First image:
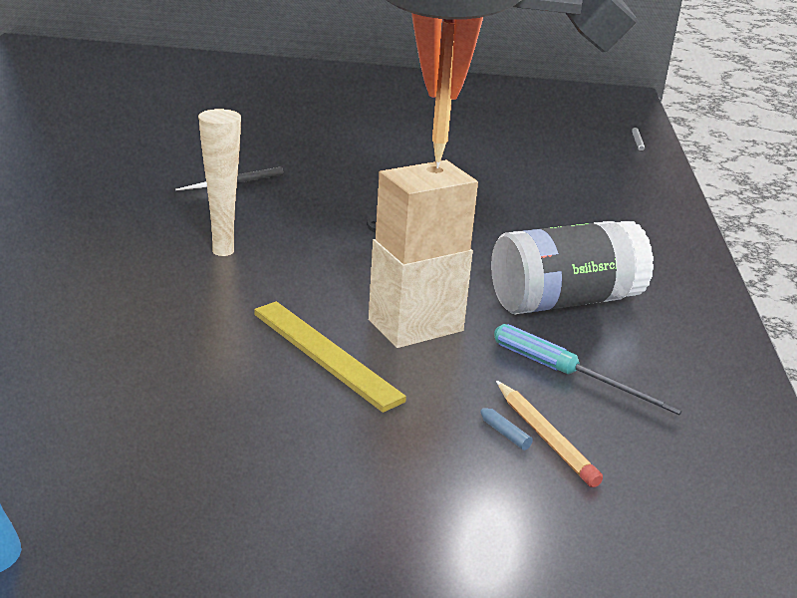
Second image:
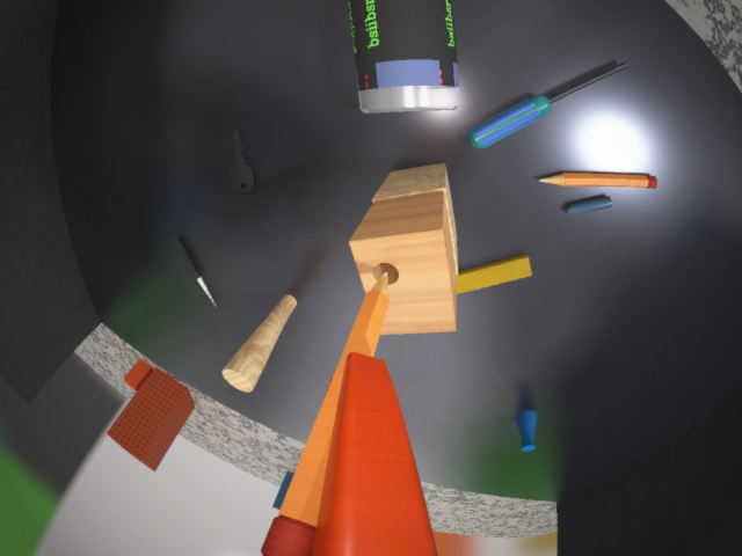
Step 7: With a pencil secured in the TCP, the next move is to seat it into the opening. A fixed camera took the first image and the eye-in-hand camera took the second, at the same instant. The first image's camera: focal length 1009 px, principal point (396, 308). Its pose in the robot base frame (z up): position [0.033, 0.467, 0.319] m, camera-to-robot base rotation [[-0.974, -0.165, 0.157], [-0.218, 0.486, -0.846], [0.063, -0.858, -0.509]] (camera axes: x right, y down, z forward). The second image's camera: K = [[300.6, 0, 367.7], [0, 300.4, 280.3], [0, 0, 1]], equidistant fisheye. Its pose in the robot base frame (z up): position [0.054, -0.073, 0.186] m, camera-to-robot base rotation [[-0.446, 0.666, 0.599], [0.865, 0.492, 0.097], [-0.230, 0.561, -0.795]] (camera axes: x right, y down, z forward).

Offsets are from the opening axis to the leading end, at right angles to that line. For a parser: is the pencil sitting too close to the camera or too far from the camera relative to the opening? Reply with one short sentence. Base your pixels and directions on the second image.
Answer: It is too close to the camera.
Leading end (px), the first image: (437, 168)
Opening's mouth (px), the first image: (434, 169)
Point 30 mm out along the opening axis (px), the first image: (439, 119)
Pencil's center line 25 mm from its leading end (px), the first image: (441, 125)
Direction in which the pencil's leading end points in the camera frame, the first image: [-0.06, 0.86, 0.51]
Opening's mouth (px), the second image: (385, 274)
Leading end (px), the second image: (386, 272)
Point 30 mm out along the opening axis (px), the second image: (366, 331)
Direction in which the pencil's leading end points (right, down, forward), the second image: [0.23, -0.56, 0.80]
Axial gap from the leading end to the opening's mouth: 1.1 mm
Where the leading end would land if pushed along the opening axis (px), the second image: (386, 271)
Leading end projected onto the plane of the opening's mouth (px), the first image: (437, 169)
